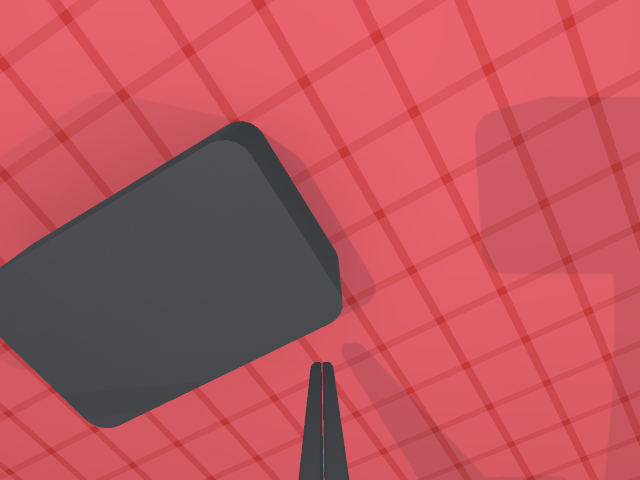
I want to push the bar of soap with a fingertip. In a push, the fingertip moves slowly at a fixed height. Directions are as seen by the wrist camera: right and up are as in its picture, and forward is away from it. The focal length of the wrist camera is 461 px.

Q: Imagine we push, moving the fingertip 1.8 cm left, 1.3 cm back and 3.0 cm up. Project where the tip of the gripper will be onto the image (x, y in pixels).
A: [253, 267]

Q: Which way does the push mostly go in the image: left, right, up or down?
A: up

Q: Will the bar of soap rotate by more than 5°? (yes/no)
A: yes
